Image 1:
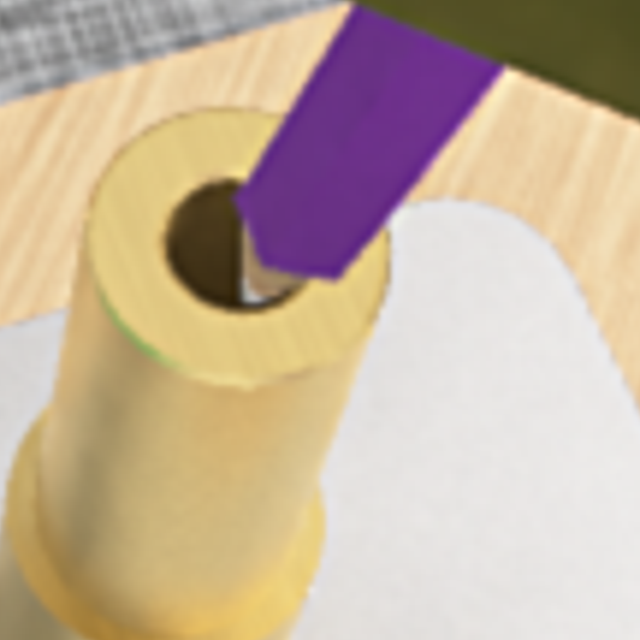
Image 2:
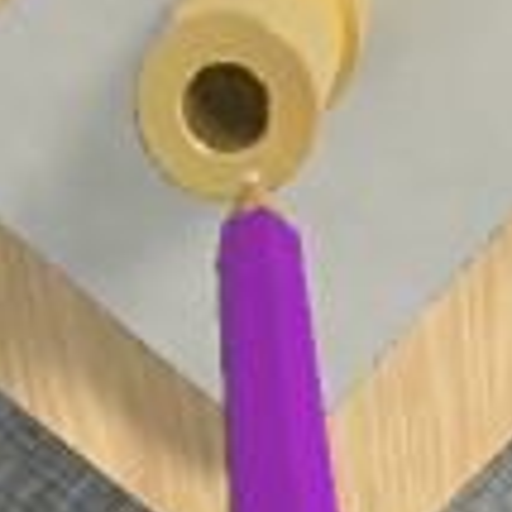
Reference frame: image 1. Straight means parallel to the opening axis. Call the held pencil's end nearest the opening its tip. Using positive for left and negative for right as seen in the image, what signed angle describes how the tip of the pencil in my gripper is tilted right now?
5°
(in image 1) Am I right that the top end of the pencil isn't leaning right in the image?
No
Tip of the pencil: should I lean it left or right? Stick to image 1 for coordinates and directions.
Right.
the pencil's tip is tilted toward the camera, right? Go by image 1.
no
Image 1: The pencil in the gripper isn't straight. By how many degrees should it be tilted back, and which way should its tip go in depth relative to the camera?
9°, tip toward the camera
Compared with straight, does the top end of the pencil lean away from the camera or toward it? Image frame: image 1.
toward
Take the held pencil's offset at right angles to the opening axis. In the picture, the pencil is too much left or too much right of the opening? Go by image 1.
Too much right
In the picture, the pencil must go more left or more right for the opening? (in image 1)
More left
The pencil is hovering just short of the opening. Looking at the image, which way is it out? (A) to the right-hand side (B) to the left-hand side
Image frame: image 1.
A
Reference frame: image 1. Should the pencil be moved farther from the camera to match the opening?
Yes
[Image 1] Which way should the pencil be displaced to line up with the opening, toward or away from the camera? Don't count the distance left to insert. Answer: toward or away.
away
